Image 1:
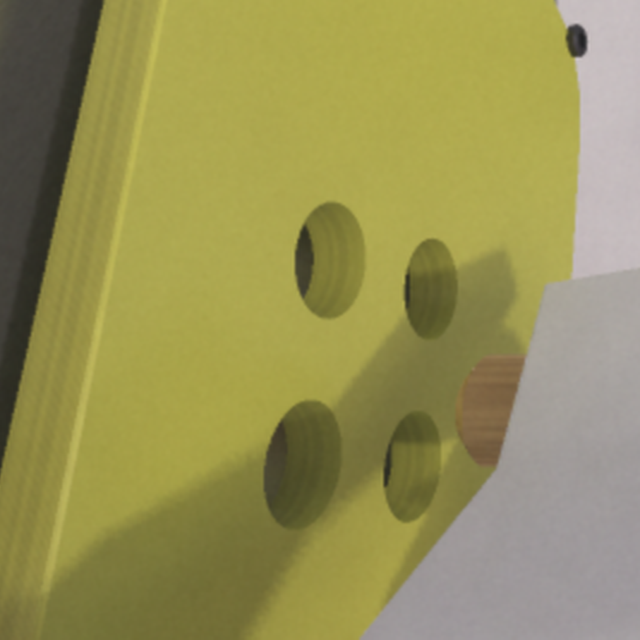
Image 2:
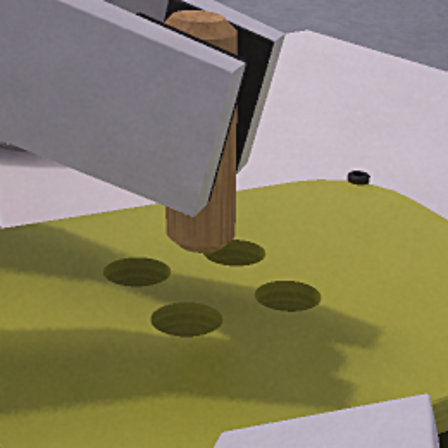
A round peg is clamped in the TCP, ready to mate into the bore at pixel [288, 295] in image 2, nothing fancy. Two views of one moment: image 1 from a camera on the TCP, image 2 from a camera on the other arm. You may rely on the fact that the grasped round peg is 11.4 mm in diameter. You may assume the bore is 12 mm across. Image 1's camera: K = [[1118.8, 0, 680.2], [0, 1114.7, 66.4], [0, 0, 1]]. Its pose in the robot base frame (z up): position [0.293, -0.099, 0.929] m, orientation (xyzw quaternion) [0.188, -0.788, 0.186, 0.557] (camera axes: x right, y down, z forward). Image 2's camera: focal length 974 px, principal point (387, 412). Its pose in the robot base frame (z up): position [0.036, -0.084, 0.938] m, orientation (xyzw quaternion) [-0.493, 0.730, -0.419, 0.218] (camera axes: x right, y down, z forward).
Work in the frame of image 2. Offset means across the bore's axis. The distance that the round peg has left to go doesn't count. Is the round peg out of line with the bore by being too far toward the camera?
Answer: Yes
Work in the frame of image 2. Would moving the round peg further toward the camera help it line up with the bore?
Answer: No
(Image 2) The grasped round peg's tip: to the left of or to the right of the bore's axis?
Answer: Left
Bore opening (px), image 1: (431, 288)
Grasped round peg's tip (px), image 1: (473, 409)
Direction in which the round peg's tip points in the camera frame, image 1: [-0.95, 0.08, 0.31]
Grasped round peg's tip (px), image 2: (201, 243)
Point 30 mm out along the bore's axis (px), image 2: (295, 129)
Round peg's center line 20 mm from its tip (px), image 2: (199, 126)
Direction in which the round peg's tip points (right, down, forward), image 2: [-0.09, 0.83, 0.55]
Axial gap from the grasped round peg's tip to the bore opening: 10 mm
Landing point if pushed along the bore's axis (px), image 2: (201, 297)
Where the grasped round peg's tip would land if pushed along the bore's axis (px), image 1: (390, 408)
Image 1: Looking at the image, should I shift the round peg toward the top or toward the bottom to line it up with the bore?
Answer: Shift it toward the top of the image.
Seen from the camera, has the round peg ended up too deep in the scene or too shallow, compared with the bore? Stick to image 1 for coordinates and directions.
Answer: Too shallow
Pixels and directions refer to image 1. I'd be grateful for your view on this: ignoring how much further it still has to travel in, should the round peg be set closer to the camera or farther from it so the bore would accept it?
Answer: farther
